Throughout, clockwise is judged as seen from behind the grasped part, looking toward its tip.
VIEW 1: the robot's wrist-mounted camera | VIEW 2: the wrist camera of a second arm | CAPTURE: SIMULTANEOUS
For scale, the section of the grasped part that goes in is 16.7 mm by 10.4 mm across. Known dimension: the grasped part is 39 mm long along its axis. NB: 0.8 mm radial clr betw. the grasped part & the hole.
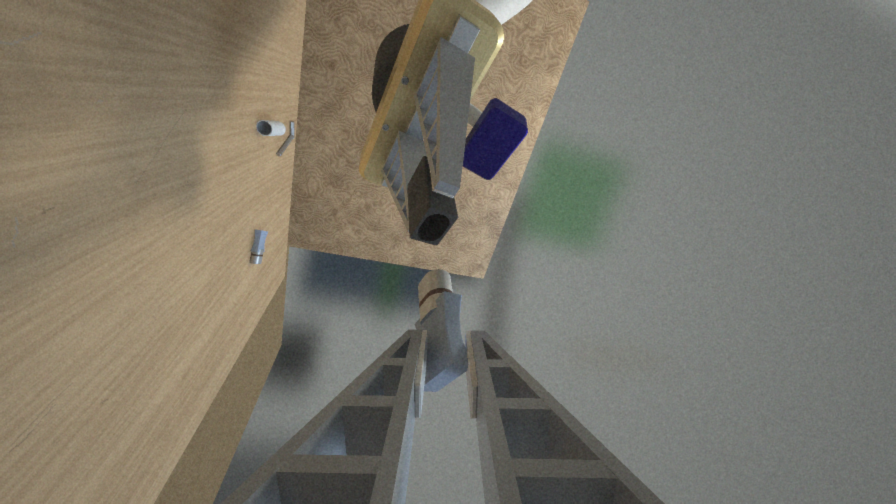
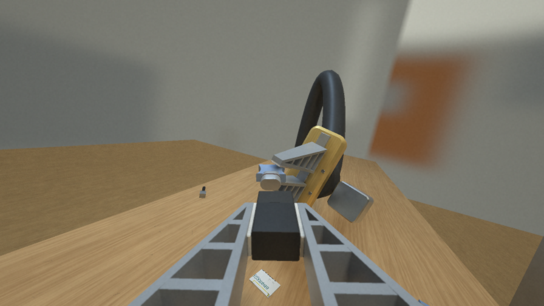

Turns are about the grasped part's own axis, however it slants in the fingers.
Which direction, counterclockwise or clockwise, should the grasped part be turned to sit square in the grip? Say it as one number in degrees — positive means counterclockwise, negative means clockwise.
28

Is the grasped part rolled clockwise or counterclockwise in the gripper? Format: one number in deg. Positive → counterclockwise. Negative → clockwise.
-28
